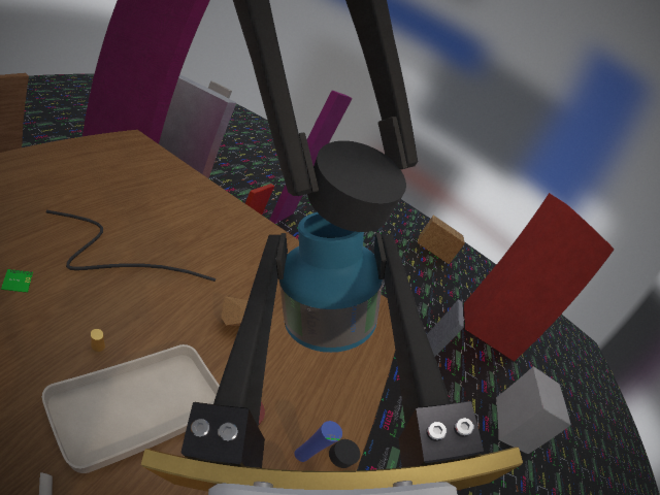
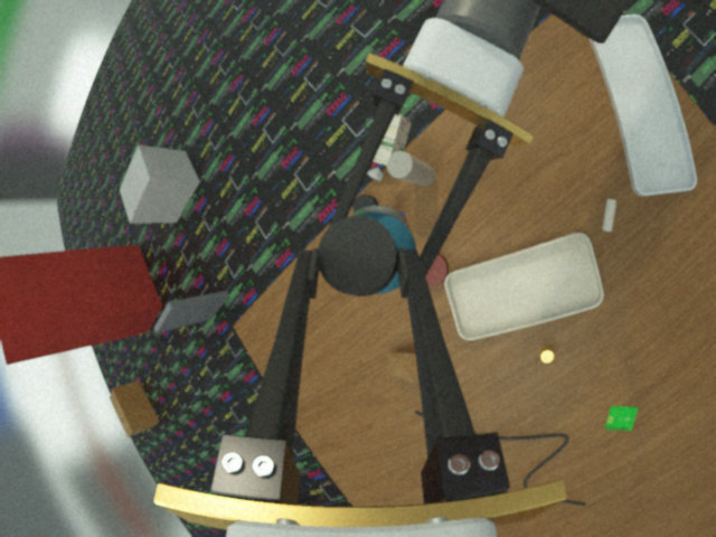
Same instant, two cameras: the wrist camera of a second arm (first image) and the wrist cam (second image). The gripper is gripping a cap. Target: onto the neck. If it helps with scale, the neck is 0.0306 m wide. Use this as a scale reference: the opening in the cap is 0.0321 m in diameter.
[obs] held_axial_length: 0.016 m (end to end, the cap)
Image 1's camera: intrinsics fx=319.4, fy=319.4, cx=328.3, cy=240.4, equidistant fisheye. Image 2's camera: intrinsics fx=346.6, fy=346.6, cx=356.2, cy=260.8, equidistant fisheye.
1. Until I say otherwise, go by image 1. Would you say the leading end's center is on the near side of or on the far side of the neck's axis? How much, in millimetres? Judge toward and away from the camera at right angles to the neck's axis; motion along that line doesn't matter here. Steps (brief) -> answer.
Image 1: leading end at x=349, y=198, neck at x=331, y=224
Image 2: leading end at x=362, y=259, neck at x=372, y=267
Let g be the gap along the axis, d the offset away from image 1's camera, and s the offset to the right in image 1
s ≈ 7.9 mm
In image 1 it looks 11.0 mm out along the axis: 0.88 g + 0.47 d - 0.01 s = 11.0
In image 2 it looks -3.1 mm out along the axis: 0.32 g + 0.9 d - 0.29 s = -3.1
Solving: g = 16.1 mm, d = -6.6 mm
=> 6.6 mm to the near side
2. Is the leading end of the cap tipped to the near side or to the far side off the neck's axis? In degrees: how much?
19° to the far side
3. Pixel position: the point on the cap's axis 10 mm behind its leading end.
x=357, y=181
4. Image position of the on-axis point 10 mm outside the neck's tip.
x=331, y=204
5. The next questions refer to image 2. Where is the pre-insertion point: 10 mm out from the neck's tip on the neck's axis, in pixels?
x=371, y=273
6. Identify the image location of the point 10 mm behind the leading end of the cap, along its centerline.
x=358, y=256
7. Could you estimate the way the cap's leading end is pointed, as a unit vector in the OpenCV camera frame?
[0.20, 0.13, 0.97]
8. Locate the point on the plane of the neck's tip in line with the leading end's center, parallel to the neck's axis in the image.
x=364, y=251
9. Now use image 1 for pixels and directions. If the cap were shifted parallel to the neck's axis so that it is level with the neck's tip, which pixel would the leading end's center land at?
x=348, y=231
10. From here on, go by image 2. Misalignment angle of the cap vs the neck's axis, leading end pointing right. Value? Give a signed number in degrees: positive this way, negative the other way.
11
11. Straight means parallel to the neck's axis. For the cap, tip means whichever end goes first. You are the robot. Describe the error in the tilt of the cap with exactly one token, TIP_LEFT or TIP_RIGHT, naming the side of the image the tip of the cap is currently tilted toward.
TIP_RIGHT
